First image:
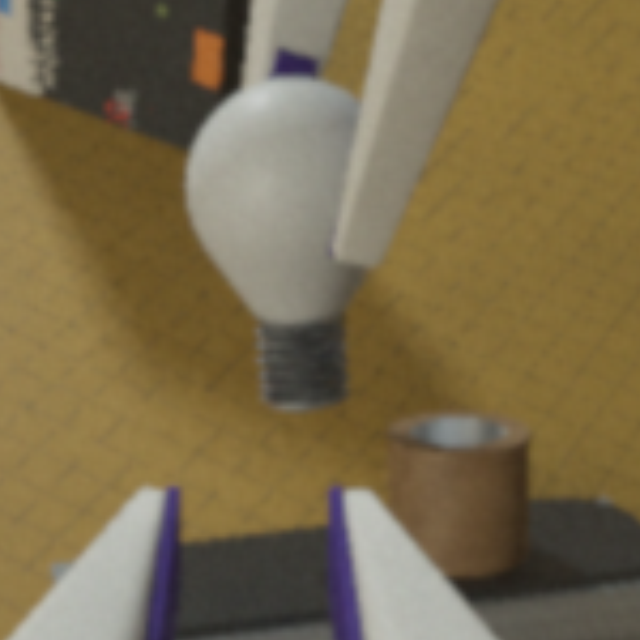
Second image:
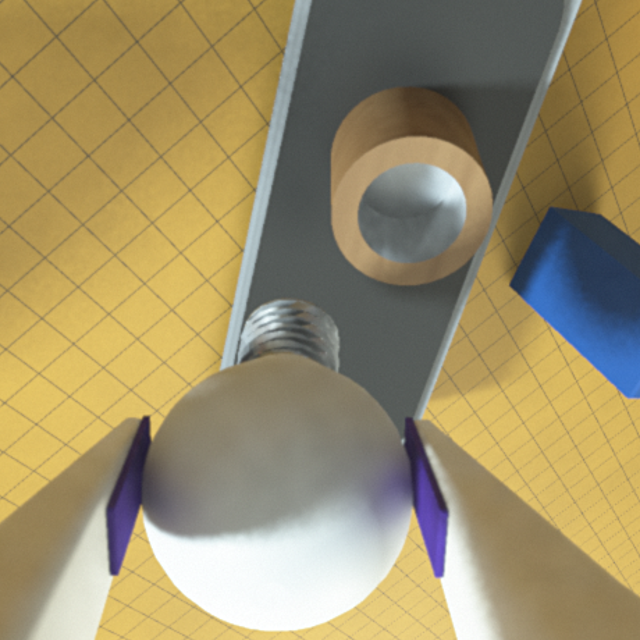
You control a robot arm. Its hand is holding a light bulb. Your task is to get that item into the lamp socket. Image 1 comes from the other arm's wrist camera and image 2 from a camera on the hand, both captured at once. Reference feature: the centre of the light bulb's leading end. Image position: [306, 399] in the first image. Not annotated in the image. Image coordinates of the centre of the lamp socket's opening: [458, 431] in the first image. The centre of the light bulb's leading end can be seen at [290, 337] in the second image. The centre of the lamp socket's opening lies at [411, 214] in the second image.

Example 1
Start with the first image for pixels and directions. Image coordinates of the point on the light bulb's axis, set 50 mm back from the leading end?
[289, 125]
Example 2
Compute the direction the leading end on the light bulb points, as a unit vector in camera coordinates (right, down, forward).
[0.07, 0.94, 0.33]
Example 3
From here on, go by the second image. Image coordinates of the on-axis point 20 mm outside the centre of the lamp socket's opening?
[421, 275]
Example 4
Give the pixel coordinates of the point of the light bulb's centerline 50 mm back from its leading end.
[272, 549]
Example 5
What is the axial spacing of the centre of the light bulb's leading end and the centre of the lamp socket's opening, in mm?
5 mm
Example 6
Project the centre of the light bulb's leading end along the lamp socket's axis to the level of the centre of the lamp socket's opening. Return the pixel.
[291, 322]
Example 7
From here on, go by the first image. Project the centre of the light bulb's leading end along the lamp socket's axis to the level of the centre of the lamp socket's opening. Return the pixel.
[307, 423]
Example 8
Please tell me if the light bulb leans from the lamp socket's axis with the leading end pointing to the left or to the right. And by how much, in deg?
right, 1.9 degrees
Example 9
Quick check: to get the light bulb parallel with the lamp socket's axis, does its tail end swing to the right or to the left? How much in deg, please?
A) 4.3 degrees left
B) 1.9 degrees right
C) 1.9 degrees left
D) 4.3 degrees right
B
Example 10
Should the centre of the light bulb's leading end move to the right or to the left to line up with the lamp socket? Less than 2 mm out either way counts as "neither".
right
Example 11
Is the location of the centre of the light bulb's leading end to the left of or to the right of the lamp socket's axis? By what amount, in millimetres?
left, 28 mm
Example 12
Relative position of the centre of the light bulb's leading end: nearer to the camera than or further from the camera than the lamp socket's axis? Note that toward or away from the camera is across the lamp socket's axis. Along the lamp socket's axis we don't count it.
further
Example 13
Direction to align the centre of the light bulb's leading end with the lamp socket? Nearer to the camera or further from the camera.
nearer
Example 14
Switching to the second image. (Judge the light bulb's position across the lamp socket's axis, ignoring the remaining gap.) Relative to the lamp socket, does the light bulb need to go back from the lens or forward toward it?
Forward toward the lens, 19 mm.
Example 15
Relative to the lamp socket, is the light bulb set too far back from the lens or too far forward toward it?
Too far back from the lens, 19 mm.
